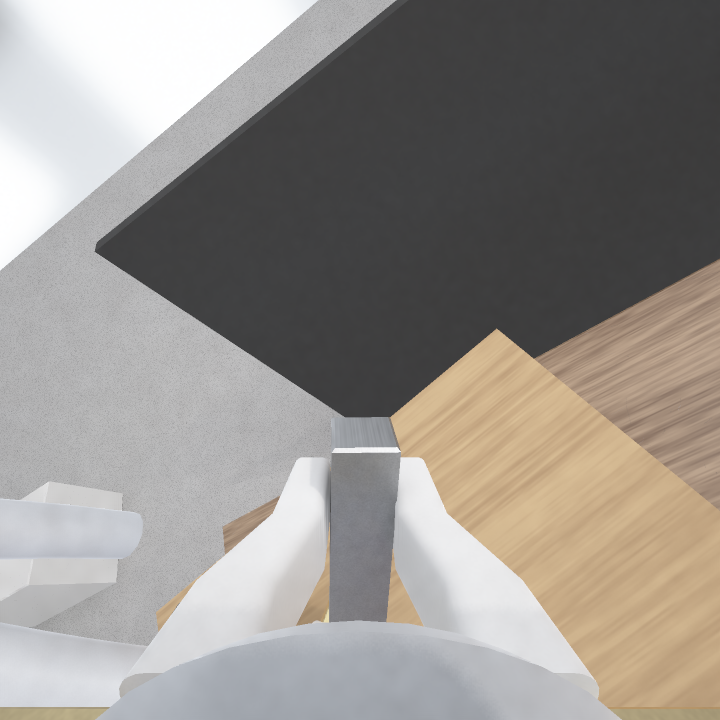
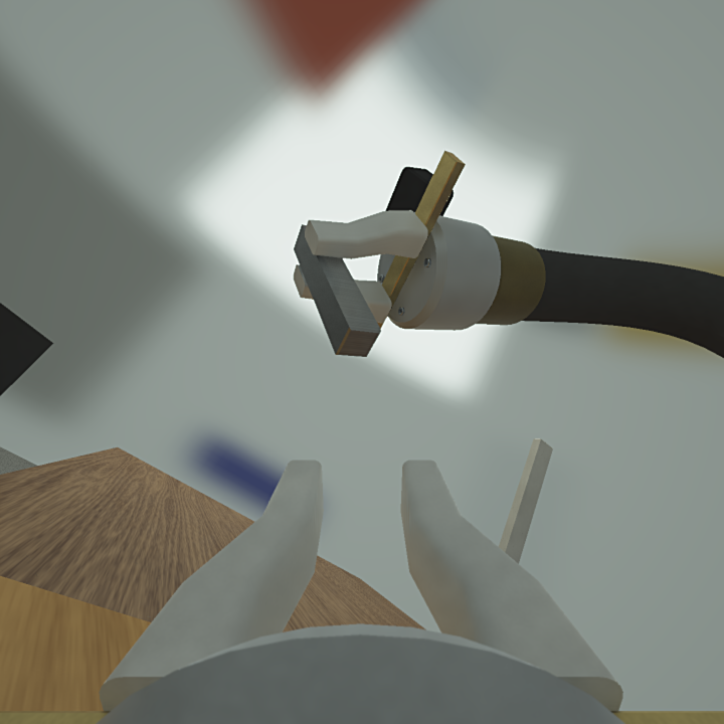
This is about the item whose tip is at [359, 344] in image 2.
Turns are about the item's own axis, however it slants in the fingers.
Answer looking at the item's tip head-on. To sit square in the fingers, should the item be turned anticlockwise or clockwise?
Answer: anticlockwise
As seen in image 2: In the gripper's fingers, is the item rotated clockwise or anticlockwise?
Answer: clockwise
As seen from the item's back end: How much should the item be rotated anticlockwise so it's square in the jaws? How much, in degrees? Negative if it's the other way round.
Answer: -4.5
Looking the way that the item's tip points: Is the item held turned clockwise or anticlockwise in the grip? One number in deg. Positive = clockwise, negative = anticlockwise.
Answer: -4.5
